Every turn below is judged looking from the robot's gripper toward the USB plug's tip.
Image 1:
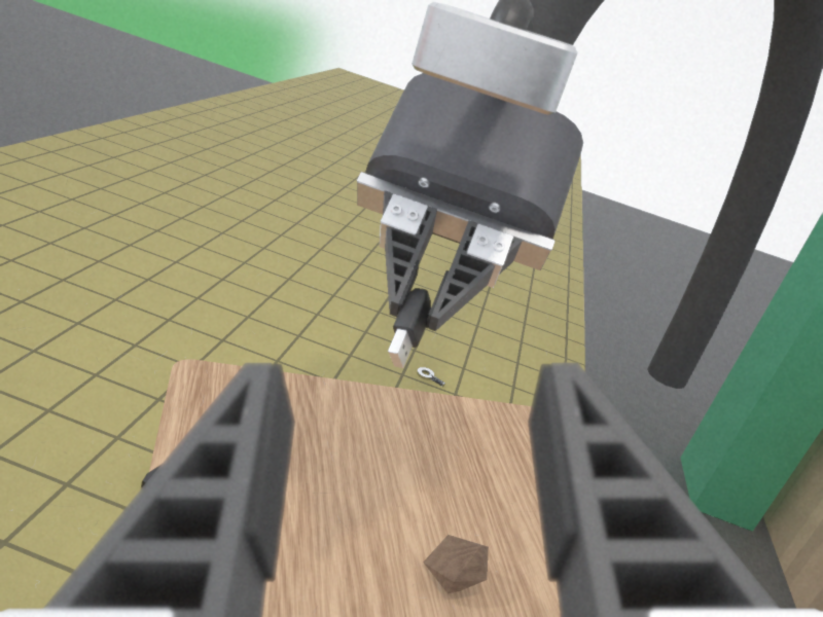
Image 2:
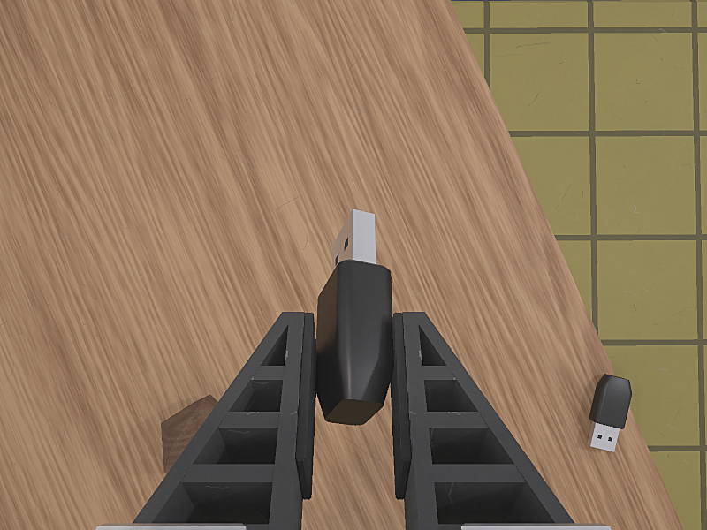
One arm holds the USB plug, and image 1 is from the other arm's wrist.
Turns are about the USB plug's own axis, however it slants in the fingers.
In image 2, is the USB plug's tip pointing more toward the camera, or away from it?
away

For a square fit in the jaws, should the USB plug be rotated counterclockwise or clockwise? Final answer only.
counterclockwise
